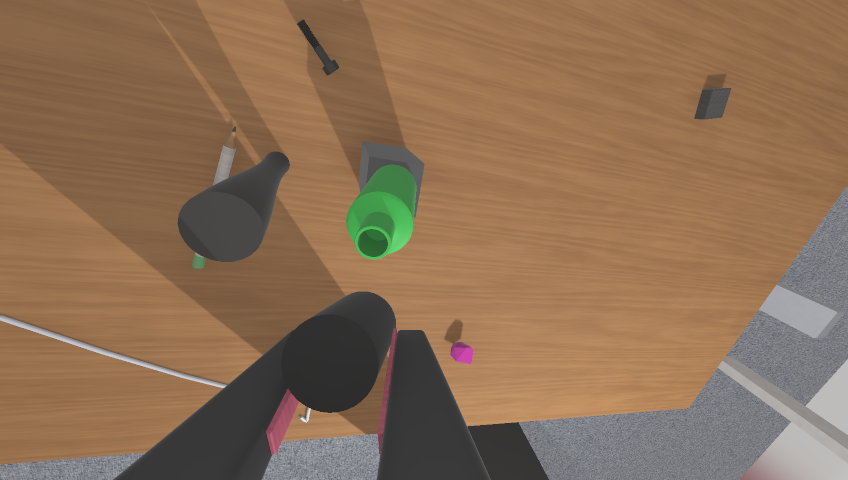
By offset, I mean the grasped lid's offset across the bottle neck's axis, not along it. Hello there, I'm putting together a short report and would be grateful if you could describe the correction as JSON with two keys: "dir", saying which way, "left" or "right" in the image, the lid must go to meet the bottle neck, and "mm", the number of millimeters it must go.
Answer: {"dir": "left", "mm": 4.9}
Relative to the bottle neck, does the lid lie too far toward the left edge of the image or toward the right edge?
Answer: It lies too far toward the right edge.
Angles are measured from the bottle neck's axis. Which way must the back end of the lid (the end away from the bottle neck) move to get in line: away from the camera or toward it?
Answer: Away from the camera
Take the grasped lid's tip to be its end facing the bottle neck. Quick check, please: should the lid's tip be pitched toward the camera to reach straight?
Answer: Yes
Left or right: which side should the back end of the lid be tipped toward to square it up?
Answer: Right
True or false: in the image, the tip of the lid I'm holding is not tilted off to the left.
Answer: True
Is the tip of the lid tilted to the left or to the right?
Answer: The tip is tilted to the right.
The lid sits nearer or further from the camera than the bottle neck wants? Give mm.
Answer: Further, 2.4 mm.
